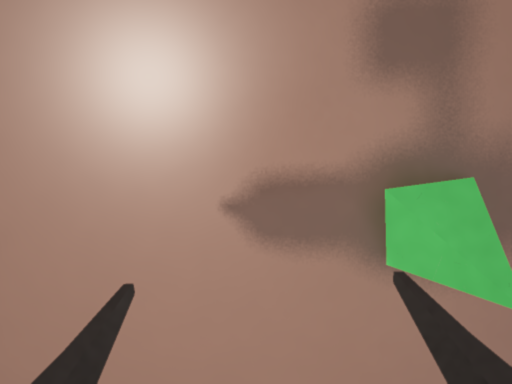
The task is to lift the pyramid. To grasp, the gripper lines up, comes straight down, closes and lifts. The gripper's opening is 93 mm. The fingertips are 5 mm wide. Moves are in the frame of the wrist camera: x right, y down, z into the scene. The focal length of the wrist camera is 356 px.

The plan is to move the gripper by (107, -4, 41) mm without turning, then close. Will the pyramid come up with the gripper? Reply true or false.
true

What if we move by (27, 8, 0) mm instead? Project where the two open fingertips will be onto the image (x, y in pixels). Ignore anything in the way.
(208, 308) and (468, 297)

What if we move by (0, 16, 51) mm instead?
(169, 291) and (353, 282)

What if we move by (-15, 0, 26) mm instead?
(120, 271) and (335, 261)

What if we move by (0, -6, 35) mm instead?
(160, 253) and (363, 244)

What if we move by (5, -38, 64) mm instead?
(183, 185) and (355, 177)

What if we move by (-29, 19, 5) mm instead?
(62, 334) and (310, 323)

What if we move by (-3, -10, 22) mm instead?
(146, 250) and (366, 240)
